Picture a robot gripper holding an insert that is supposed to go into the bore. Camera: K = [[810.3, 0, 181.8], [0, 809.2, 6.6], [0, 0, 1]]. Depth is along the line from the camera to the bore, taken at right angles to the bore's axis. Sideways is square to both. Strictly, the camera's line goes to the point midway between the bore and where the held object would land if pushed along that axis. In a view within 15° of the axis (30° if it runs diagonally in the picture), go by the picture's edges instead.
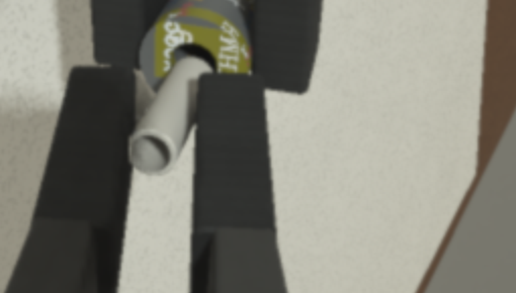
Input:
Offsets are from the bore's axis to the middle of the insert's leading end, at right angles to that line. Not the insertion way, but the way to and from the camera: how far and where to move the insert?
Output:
1.9 mm closer to the camera

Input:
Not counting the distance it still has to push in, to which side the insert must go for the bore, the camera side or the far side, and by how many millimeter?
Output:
To the camera side, 1.9 mm.

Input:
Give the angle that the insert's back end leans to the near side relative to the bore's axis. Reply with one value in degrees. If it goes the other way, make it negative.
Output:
+6

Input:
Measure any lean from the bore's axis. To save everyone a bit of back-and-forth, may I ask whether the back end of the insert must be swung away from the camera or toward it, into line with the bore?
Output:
Away

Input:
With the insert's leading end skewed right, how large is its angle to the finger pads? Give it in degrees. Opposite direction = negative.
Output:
+12
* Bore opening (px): [192, 65]
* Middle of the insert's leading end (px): [192, 77]
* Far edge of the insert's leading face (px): [183, 95]
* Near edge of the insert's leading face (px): [201, 60]
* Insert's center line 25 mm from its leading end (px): [154, 147]
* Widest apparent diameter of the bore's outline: 49 px
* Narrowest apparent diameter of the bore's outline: 41 px
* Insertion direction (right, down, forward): [0.26, -0.43, 0.86]
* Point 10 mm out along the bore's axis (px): [177, 95]
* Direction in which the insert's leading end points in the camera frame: [0.24, -0.33, 0.91]
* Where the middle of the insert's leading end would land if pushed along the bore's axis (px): [193, 76]
